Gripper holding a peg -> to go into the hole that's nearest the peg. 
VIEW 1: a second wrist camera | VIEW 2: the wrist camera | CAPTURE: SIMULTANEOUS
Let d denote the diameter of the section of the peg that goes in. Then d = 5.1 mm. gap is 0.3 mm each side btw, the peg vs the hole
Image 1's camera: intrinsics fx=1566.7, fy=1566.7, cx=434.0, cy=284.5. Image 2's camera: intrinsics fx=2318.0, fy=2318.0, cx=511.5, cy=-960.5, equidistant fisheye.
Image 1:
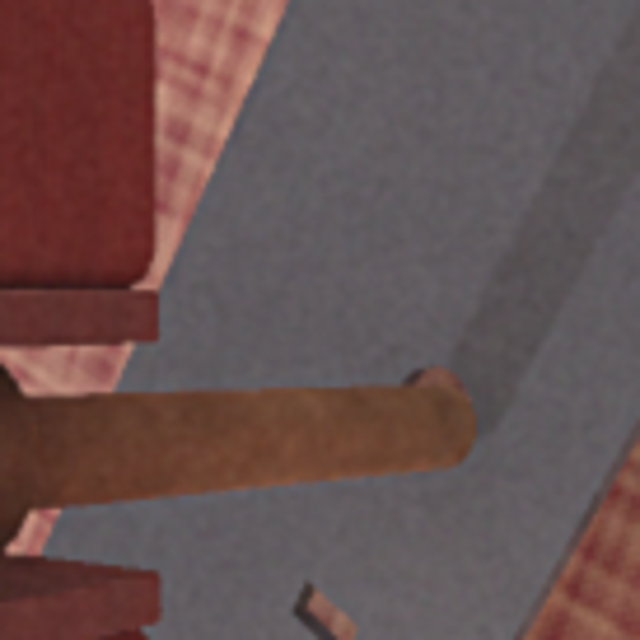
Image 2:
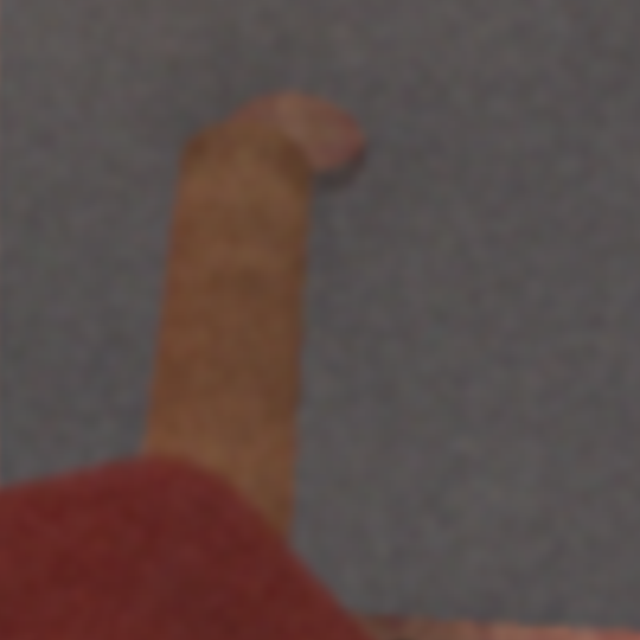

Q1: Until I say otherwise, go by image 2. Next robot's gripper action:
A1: Shift the peg 2 mm right. Then slide it straight in.
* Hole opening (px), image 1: (432, 412)
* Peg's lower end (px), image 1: (441, 426)
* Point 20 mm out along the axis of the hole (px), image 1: (204, 435)
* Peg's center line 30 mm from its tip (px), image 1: (44, 452)
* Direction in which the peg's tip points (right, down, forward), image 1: [0.59, 0.04, 0.81]
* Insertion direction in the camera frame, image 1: [0.57, 0.01, 0.82]
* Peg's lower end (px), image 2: (245, 167)
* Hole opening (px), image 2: (293, 147)
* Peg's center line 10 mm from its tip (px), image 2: (228, 357)
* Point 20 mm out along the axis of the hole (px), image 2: (247, 544)
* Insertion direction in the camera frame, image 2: [0.00, -0.26, 0.97]
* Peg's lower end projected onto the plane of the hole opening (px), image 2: (249, 146)
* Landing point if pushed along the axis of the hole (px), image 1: (453, 425)

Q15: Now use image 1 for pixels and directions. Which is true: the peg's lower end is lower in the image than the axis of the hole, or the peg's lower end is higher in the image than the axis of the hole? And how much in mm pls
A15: Lower, 1 mm
